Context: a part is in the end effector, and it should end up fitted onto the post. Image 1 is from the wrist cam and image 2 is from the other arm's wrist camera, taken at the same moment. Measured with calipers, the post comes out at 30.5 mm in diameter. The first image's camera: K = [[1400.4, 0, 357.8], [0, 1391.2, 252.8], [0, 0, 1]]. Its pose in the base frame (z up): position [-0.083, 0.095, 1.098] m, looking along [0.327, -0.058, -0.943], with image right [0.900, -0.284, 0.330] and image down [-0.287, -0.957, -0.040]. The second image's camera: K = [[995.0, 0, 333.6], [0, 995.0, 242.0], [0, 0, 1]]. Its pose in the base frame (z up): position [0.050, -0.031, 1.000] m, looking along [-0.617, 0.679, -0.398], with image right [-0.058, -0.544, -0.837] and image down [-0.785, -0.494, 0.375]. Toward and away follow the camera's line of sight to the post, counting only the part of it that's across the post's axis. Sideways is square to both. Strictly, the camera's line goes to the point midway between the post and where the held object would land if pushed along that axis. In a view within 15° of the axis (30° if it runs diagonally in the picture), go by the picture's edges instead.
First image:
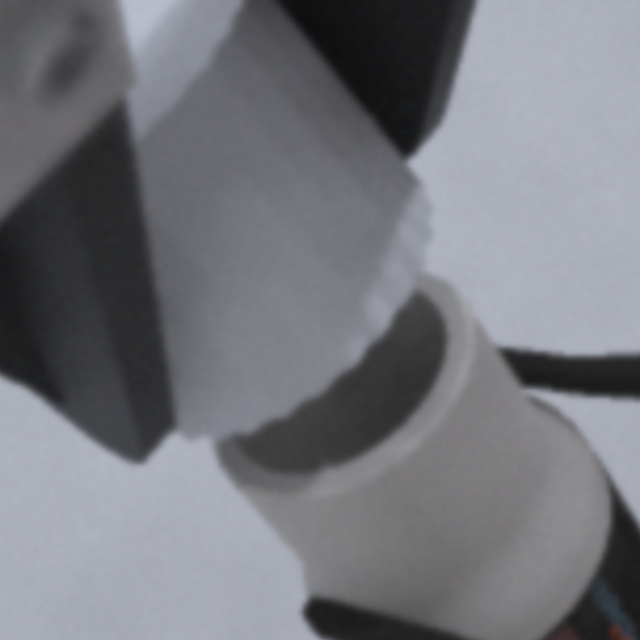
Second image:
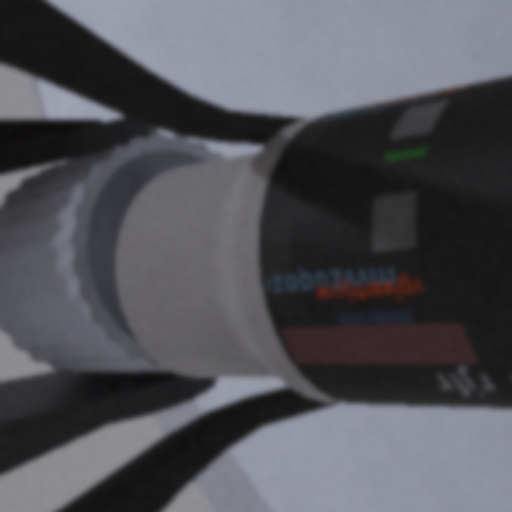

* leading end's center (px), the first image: (282, 294)
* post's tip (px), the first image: (336, 374)
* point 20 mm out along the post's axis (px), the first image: (237, 242)
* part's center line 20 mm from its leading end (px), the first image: (158, 162)
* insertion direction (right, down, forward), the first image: [0.46, 0.68, 0.58]
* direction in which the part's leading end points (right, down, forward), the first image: [0.56, 0.65, 0.51]
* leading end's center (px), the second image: (178, 250)
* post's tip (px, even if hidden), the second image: (197, 271)
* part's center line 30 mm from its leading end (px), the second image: (81, 267)
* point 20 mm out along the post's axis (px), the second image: (111, 278)
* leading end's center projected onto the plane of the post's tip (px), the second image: (216, 246)
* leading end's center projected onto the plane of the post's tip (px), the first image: (321, 346)

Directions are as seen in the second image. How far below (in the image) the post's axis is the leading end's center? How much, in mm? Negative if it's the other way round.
-3.3

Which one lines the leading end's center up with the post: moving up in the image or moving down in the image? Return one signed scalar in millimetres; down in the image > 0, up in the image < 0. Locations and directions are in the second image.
3.3

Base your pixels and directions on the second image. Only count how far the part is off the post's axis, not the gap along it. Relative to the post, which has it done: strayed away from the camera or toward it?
away

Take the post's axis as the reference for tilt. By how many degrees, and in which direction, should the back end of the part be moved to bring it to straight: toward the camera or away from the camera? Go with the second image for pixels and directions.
7°, toward the camera

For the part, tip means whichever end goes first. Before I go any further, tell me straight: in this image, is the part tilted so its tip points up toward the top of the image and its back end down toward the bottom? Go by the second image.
Yes

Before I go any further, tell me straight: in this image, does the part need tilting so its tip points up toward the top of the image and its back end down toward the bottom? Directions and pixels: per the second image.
No
